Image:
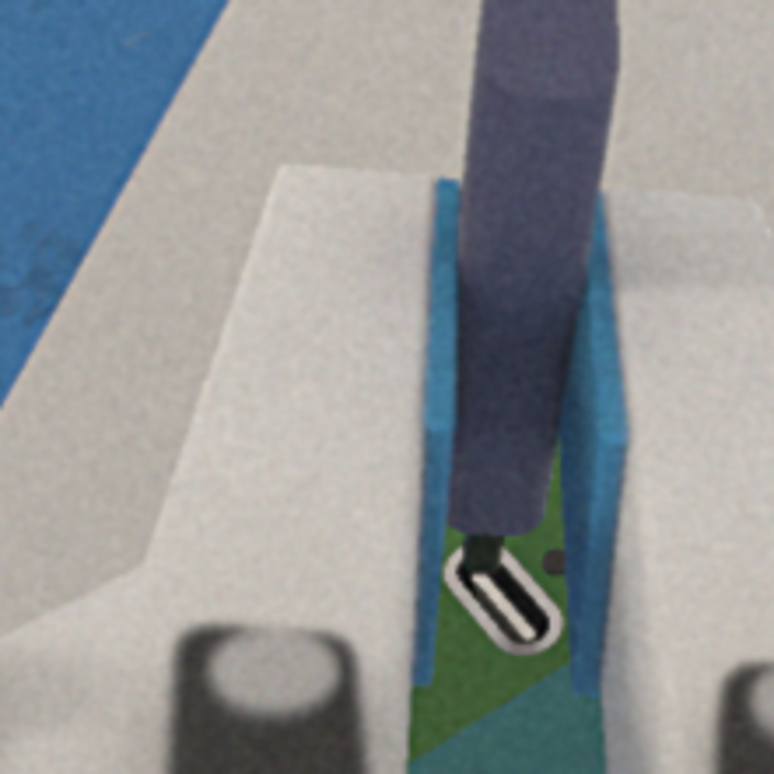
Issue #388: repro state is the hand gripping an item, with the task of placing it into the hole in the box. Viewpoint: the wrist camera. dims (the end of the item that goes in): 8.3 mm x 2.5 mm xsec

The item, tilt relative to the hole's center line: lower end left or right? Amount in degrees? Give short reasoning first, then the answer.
Lower end at (483, 520)
30 mm back along its center line: (521, 235)
If it were straight, that would be at (415, 163)
The difference has a component of 88.7 px right
At about 17.77 px/mm, that's 88.7 / 17.77 = 5.0 mm
Its back end leans asin(5.0 / 30) = 10° that way, so its lower end points left
So: 10 deg left
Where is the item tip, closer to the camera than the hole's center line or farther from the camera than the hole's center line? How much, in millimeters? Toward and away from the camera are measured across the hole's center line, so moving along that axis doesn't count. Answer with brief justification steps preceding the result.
Lower end at (483, 520), hole at (502, 597)
Gap along the axis ≈ 7.8 mm
Pushed straight in, it lands at (498, 599)
Its miss has a component of 1.5 px closer to the camera
Scale that way ≈ 12.01 px/mm
Offset = 1.5 / 12.01 = 0.1 mm
So: 0.1 mm closer
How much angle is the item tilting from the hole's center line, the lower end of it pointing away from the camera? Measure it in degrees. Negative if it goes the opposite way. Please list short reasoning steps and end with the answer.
Lower end at (483, 520)
30 mm back along its center line: (521, 235)
If it were straight, that would be at (415, 163)
The difference has a component of 75.6 px closer to the camera
At about 11.5 px/mm, that's 75.6 / 11.5 = 6.6 mm
Its back end leans asin(6.6 / 30) = 13° that way, so its lower end points farther from the camera
So: 13
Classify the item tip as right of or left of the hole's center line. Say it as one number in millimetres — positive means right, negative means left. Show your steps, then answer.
Lower end at (483, 520), hole at (502, 597)
Gap along the axis ≈ 7.8 mm
Pushed straight in, it lands at (498, 599)
Its miss has a component of 4.5 px left
Scale that way ≈ 15.03 px/mm
Offset = 4.5 / 15.03 = 0.3 mm
So: -0.3
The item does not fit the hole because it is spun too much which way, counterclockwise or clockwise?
clockwise
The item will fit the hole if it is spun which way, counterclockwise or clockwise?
counterclockwise
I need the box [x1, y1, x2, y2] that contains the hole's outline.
[456, 551, 550, 645]
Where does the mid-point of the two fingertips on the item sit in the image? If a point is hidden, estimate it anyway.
(509, 293)
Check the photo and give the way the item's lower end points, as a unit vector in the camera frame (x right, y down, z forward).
[-0.07, 0.72, 0.69]
